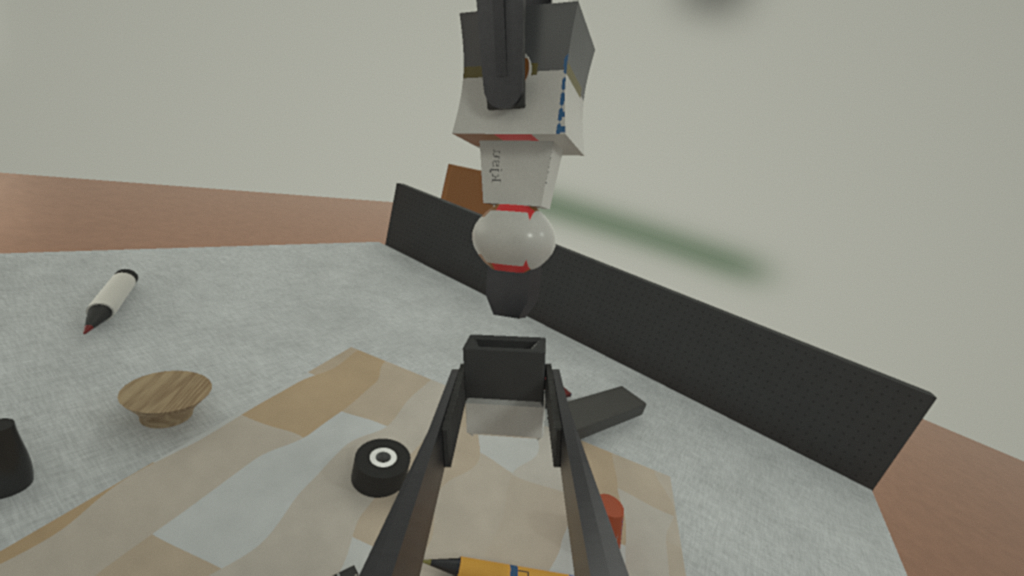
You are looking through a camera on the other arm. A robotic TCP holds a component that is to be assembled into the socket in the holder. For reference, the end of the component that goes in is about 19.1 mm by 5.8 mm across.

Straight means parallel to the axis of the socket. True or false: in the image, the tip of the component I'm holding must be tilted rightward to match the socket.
True
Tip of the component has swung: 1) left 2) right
1
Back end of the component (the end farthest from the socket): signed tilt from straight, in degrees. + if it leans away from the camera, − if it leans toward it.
10°
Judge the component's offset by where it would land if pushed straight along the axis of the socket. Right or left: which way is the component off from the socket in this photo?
It's off to the right.
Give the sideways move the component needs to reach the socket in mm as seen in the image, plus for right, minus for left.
-0.8 mm
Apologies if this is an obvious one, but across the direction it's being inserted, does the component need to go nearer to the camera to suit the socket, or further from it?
nearer
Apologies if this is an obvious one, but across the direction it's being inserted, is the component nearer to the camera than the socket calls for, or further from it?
further
